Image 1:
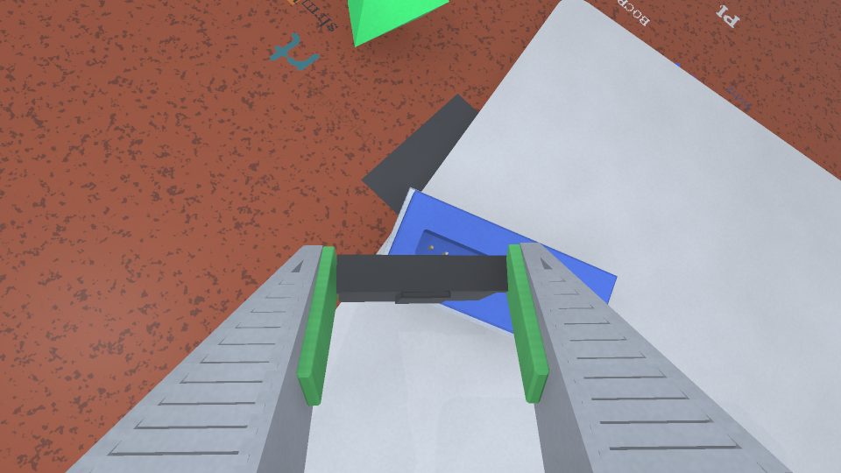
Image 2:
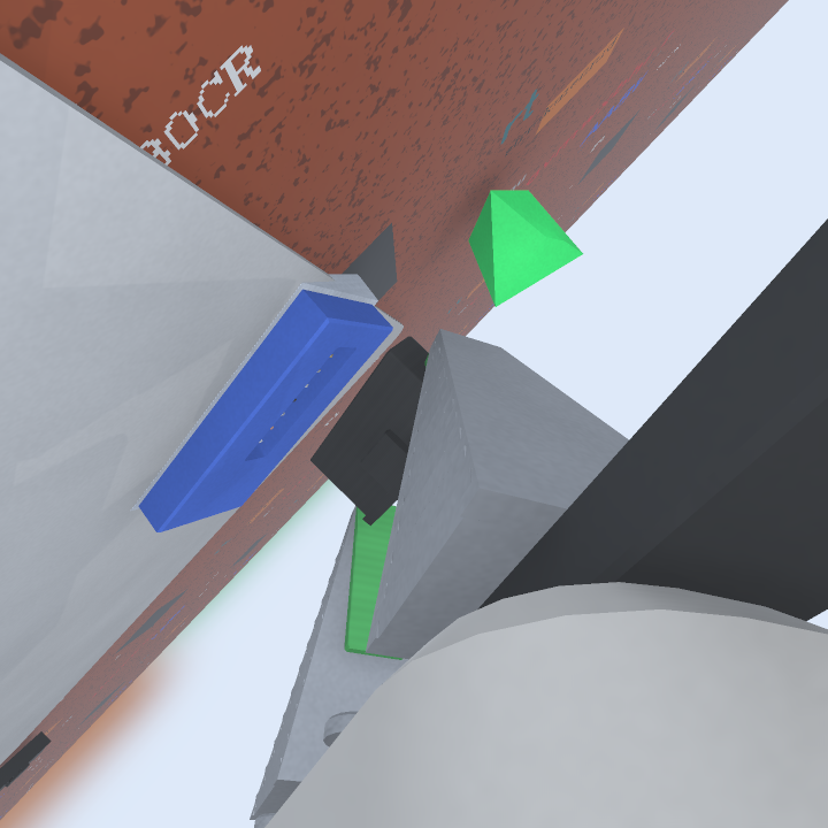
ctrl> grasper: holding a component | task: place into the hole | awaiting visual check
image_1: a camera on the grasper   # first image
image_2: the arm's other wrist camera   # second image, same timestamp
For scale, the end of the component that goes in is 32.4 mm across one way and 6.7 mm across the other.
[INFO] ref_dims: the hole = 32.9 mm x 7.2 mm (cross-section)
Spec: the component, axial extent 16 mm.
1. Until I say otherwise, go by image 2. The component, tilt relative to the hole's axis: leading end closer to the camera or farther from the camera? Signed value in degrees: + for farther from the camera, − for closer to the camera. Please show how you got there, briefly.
If it were straight, the component would be seen about 72° from end-on
It's seen about 82° from end-on
Its rear end leans 82 - 72 = 10° farther from the camera, so its leading end points closer to the camera
Answer: -10
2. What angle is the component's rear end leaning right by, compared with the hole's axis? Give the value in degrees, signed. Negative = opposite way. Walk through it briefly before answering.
Leading end at (355, 403)
10 mm back along its center line: (397, 444)
If it were straight, that would be at (392, 447)
The difference has a component of 5.9 px right
At about 6.02 px/mm, that's 5.9 / 6.02 = 1.0 mm
Its rear end leans asin(1.0 / 10) = 6° that way, so its leading end points left
Answer: +6
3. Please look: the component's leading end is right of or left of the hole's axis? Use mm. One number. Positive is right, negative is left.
+8.2
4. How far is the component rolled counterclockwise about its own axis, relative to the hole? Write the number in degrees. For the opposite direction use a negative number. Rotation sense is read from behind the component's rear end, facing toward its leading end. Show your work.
Across its leading end, its midline runs from (343, 412) to (366, 394)
Matched to the hole, that would run from (347, 407) to (362, 399)
So it's rolled about 23° counterclockwise
Answer: +23
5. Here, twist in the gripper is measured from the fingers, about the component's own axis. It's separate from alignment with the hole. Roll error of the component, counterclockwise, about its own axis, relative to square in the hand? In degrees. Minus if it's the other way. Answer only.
+2
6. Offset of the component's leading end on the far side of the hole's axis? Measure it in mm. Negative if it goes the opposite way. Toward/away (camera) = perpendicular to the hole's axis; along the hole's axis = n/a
-17.6
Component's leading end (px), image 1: (411, 286)
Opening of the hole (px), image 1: (477, 265)
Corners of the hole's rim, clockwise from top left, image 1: (424, 228), (538, 276), (529, 302), (413, 254)
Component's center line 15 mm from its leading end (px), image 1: (424, 274)
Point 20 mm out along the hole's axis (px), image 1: (500, 263)
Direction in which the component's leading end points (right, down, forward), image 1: [-0.19, 0.26, 0.95]
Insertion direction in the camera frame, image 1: [-0.13, 0.08, 0.99]
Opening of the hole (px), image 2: (299, 406)
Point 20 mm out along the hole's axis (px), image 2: (360, 480)
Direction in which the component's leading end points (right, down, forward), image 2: [-0.72, -0.69, 0.06]
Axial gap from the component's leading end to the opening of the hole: 13.0 mm
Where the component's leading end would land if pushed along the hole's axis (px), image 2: (309, 349)
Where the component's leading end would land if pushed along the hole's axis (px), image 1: (405, 285)
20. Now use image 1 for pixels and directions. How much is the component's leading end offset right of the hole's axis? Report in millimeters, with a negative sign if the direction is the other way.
-18.8
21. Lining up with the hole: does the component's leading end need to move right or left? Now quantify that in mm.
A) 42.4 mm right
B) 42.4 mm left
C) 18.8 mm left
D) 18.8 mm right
D
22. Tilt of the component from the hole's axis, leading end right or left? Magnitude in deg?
Left, 4 degrees
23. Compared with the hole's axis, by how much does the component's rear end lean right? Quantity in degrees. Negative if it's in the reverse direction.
+4
